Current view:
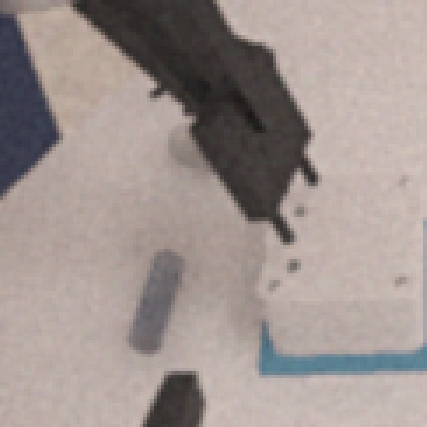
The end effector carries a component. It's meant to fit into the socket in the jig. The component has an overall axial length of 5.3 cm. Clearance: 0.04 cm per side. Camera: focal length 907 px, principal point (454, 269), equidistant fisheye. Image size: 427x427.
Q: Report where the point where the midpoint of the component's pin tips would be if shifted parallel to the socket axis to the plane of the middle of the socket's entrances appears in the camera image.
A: (308, 238)
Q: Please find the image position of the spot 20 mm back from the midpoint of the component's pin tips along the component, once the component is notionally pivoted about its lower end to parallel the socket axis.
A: (293, 162)
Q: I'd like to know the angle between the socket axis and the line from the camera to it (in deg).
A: 45 degrees
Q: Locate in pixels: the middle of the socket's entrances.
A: (295, 237)
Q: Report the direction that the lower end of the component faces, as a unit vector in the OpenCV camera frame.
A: [0.30, 0.62, 0.72]
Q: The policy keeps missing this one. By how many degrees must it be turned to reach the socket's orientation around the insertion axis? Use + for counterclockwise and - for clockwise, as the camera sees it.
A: 15°
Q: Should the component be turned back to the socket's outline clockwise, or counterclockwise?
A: counterclockwise
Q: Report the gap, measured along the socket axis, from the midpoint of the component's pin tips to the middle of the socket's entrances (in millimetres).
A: 12.5 mm
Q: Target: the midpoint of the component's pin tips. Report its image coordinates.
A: (303, 210)
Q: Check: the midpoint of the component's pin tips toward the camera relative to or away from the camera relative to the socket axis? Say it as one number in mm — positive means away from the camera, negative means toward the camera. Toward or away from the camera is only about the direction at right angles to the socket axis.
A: -1.6
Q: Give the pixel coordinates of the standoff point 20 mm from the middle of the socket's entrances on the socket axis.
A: (285, 192)
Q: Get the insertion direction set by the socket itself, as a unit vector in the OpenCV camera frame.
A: [0.03, 0.67, 0.74]
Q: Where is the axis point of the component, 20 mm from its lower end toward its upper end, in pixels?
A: (275, 166)
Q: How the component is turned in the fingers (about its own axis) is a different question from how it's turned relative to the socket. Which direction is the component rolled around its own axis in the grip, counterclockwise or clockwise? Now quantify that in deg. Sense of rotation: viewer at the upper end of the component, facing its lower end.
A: counterclockwise, 1 degree
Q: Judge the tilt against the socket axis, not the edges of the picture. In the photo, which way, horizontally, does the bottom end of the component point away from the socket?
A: Right
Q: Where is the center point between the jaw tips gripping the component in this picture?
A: (246, 124)
